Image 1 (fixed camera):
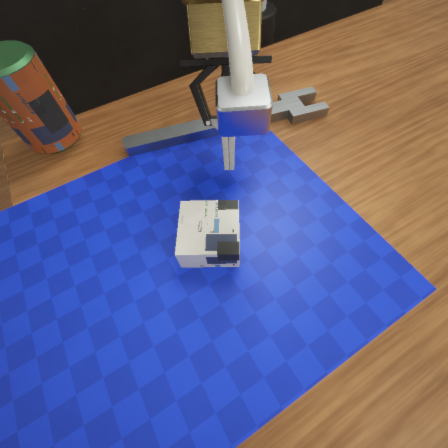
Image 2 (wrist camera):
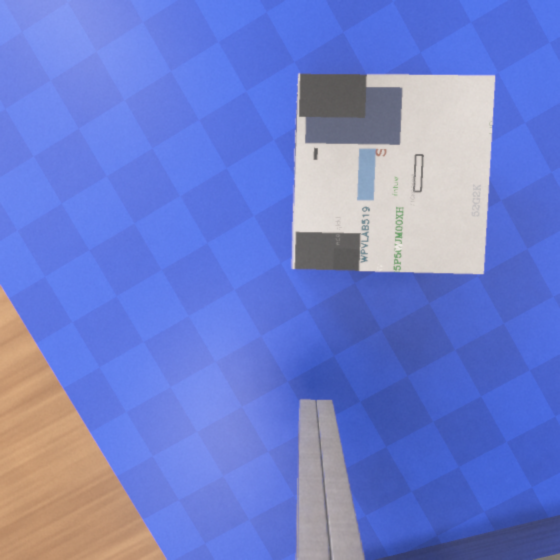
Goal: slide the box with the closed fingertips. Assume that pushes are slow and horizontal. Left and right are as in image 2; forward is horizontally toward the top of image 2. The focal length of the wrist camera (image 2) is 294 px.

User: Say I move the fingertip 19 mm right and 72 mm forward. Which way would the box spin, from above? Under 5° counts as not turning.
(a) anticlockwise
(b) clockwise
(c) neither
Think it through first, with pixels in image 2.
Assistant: The push goes from (314, 420) to (371, 217).
In image 2, it goes mostly up.
The center of mass is at (376, 188). Projected to the push's height, it's at (381, 183).
The push's line passes through the center of mass.
Pushing up, through the center of mass, slides it with almost no turn.
Answer: c

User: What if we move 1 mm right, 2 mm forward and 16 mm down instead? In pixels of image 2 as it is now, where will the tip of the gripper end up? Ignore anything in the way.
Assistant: (313, 396)

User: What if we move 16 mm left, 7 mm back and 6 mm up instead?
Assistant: (269, 449)
